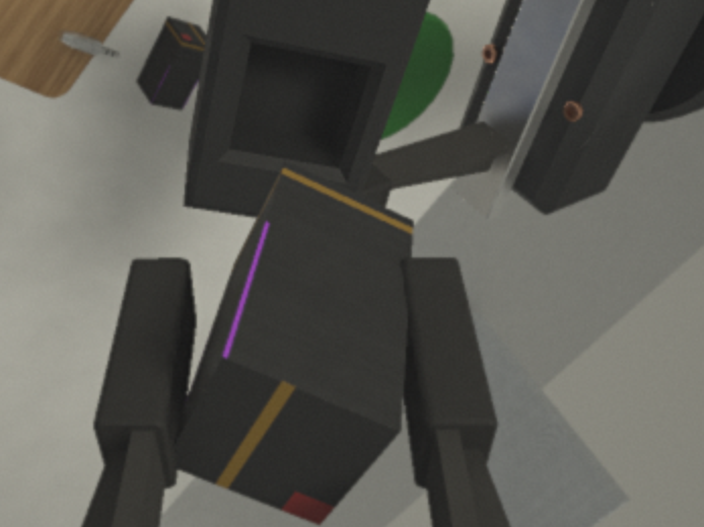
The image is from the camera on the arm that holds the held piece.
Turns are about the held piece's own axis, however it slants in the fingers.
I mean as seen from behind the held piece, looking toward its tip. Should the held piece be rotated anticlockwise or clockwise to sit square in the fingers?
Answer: Anticlockwise
